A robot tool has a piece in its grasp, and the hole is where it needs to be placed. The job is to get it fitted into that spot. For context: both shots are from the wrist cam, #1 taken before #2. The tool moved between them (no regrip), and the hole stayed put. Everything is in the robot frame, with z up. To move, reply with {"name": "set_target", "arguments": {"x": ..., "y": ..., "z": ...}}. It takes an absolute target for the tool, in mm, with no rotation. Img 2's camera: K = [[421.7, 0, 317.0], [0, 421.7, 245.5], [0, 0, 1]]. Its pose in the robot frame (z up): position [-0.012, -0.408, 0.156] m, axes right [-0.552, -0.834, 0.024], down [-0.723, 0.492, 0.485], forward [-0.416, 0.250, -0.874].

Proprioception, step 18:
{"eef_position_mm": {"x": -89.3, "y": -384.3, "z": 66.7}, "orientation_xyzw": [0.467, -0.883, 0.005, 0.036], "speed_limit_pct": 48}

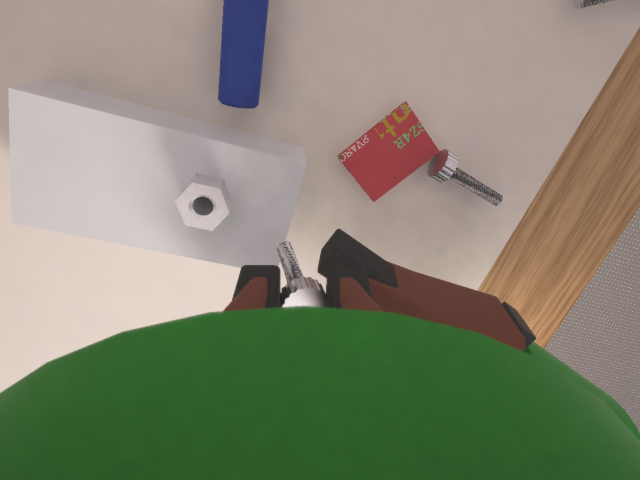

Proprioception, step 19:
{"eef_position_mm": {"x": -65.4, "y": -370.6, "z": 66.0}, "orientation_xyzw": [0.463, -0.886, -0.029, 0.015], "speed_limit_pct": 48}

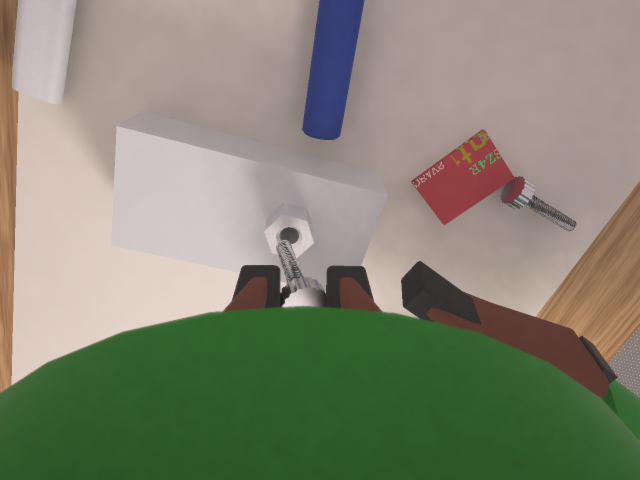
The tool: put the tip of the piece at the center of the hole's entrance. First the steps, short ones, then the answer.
Now at {"x": -65.4, "y": -370.6, "z": 66.0}
Move by {"x": -1.3, "y": -1.0, "z": -7.1}
x: -65.4 - 1.3 = -66.7
y: -370.6 - 1.0 = -371.6
z: 66.0 - 7.1 = 58.9
Answer: {"name": "set_target", "arguments": {"x": -66.7, "y": -371.6, "z": 58.9}}

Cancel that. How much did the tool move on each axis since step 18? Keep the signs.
{"x": 23.9, "y": 13.7, "z": -0.7}
